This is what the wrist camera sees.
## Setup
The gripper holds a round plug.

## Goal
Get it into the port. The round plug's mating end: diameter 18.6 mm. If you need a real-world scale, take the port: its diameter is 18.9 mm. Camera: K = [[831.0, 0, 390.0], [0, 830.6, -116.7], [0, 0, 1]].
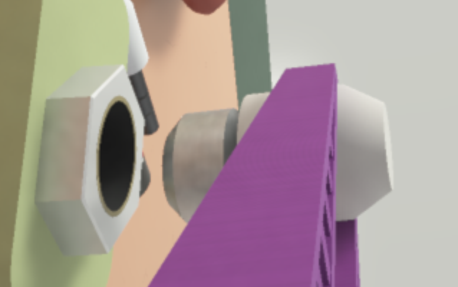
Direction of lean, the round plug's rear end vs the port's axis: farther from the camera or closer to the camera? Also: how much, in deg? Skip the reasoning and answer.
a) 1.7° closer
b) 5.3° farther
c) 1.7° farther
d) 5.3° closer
a
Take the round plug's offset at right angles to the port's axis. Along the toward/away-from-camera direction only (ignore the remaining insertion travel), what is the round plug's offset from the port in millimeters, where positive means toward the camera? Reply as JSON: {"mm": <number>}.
{"mm": 1.3}
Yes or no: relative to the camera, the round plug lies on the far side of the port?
No
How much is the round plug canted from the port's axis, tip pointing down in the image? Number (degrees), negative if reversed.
2.8
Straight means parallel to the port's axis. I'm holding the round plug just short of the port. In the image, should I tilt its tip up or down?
Up
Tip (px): [173, 169]
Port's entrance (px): [117, 155]
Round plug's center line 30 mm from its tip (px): [342, 150]
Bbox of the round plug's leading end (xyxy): [161, 131, 184, 208]
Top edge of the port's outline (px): [119, 100]
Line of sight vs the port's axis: 70.7°
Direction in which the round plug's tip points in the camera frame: [-0.99, 0.12, 0.03]
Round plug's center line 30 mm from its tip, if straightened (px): [343, 159]
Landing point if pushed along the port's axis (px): [114, 172]
